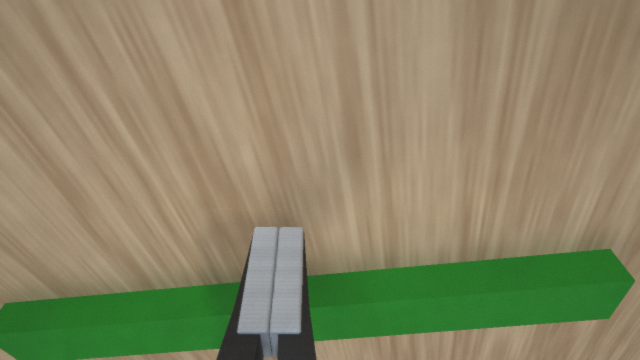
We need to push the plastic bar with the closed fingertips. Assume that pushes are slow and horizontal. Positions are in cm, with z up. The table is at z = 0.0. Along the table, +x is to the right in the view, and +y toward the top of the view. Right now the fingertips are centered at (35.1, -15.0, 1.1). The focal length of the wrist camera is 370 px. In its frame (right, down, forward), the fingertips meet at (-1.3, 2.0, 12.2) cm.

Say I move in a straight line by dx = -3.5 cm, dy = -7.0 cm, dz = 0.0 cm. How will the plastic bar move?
It slides, and turns counterclockwise by about 15° (seen from above).

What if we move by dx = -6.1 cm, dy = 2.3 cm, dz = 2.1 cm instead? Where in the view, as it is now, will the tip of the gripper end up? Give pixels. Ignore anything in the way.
(21, 247)

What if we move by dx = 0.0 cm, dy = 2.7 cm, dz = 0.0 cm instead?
(273, 178)
